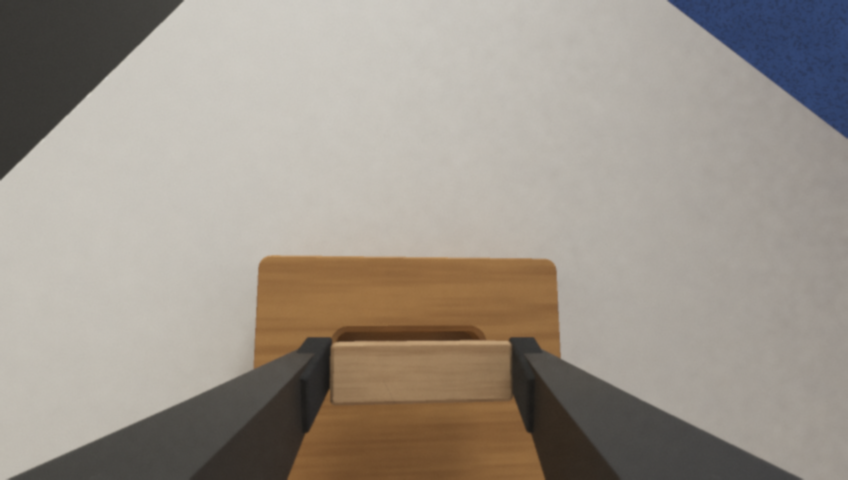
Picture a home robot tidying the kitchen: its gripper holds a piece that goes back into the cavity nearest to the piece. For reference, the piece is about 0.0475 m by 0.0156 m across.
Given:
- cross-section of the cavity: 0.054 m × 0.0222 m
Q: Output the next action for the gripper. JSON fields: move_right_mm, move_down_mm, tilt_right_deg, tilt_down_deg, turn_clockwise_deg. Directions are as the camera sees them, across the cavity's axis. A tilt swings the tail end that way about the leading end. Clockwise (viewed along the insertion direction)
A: {"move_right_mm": 1.7, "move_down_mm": -0.4, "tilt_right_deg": 0, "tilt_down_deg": 0, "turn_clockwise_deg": 0}

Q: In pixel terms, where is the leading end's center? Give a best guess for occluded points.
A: (409, 364)

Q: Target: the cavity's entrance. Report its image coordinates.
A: (409, 361)

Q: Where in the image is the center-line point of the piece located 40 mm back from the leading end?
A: (423, 372)

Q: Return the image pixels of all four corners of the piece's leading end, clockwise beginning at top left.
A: (340, 344), (475, 343), (476, 384), (339, 387)

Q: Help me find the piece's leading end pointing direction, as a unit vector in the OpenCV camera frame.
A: [-0.13, 0.17, 0.98]

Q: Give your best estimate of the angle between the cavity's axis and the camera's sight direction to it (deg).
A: 6 degrees

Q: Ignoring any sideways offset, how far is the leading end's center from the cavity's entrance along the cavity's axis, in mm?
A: Can't tell exactly from nearly end-on: probably 10 to 31 mm. A look from the side would settle it.

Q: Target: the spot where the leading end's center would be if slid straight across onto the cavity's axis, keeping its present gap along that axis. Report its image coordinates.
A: (414, 363)

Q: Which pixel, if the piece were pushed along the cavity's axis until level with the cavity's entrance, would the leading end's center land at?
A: (405, 362)
